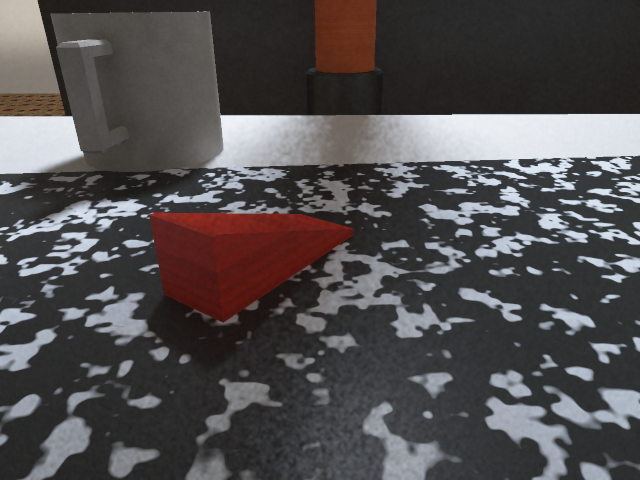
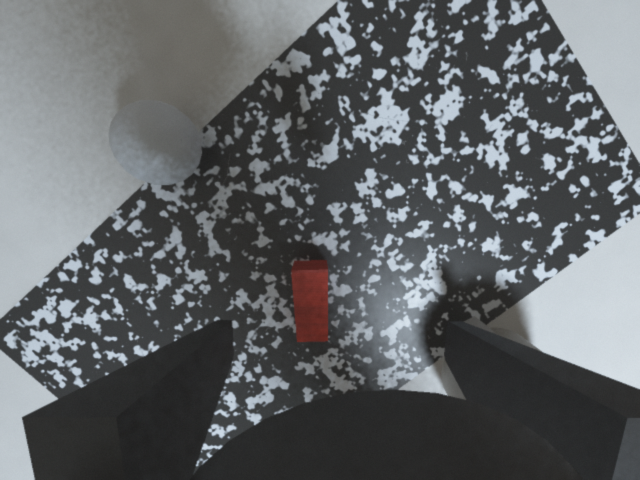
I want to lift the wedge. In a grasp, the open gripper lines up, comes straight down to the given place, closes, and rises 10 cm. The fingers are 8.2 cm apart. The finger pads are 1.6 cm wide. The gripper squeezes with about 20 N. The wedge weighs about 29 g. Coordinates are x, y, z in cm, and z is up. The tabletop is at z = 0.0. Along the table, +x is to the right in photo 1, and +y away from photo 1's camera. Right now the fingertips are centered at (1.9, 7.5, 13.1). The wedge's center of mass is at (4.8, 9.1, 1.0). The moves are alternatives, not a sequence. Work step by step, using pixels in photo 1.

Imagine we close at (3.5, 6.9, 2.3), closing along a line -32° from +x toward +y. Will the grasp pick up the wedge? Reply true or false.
Open fingertips: (103, 214) and (311, 280)
Their height above the table: 2.3 cm
Way in: clear.
The fingers overlap it by 0.5 cm from their tips.
Width at the pads: 2.7 cm
Once gripped, the pads press on it head-on.
Weight: about 29 g
Center of mass: (248, 248), 2.4 cm horizontally from the middle of where it's gripped
The pads can hold that.
Answer: true

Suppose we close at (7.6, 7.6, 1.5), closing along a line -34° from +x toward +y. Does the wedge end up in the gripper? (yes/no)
Open fingertips: (233, 226) and (460, 294)
Their height above the table: 1.5 cm
Way in: a finger hits the wedge at (210, 213).
Answer: no

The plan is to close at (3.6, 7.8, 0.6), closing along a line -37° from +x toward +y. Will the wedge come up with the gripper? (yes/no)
Open fingertips: (135, 244) and (306, 323)
Their height above the table: 0.6 cm
Way in: clear.
The fingers overlap it by 2.3 cm from their tips.
Width at the pads: 2.6 cm
Once gripped, the pads press on it head-on.
Weight: about 29 g
Center of mass: (248, 248), 1.8 cm horizontally from the middle of where it's gripped
The pads can hold that.
Answer: yes

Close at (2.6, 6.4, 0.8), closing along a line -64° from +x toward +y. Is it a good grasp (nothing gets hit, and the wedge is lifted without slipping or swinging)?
Open fingertips: (144, 240) and (191, 383)
Their height above the table: 0.8 cm
Way in: clear.
The fingers overlap it by 2.0 cm from their tips.
They meet a corner or a slope.
That's too steep for friction to hold.
Answer: No
